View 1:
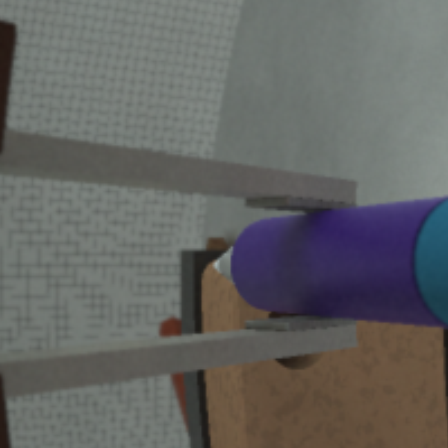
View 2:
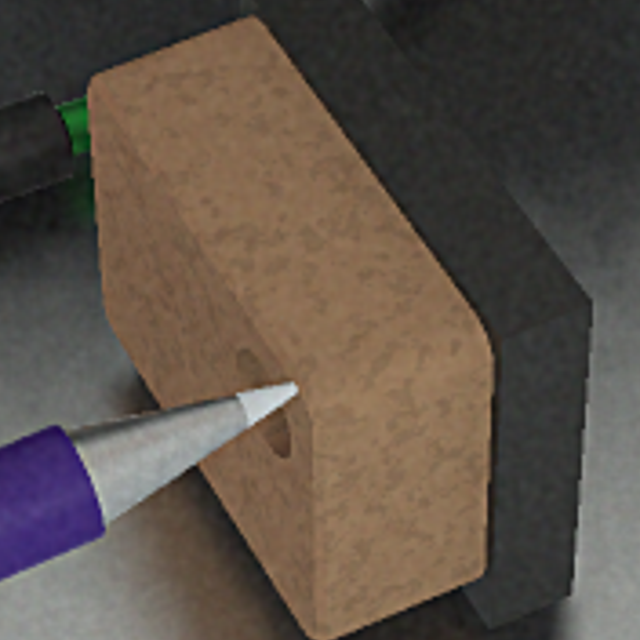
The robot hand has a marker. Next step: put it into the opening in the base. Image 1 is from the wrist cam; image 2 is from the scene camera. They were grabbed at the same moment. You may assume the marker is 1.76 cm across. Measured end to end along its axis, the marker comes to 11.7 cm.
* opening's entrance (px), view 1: x=298, y=332
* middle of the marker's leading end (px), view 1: x=216, y=265
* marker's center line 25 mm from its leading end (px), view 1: x=253, y=264
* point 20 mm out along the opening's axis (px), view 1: x=330, y=337
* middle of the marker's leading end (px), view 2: x=294, y=387
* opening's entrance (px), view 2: x=263, y=403
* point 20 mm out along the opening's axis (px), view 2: x=145, y=451
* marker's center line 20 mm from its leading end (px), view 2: x=170, y=440
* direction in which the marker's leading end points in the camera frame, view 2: [0.91, -0.37, 0.20]
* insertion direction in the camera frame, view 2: [0.91, -0.35, 0.21]
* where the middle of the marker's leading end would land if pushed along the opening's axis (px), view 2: x=311, y=381
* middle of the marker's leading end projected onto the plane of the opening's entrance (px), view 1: x=213, y=265
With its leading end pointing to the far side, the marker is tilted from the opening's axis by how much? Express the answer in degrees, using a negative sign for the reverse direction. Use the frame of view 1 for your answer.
-1
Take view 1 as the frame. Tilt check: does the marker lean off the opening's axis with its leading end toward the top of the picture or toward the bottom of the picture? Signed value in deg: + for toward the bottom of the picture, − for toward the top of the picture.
0
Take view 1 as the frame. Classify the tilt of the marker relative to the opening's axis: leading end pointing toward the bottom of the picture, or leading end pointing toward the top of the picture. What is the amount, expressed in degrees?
0°
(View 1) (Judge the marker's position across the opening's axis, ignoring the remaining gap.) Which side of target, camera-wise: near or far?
Near.
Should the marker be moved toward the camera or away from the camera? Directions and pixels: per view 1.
away from the camera
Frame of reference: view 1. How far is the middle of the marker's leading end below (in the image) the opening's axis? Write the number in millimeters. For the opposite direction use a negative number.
-13.3
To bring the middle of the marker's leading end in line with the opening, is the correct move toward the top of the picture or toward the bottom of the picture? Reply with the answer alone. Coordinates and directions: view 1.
down
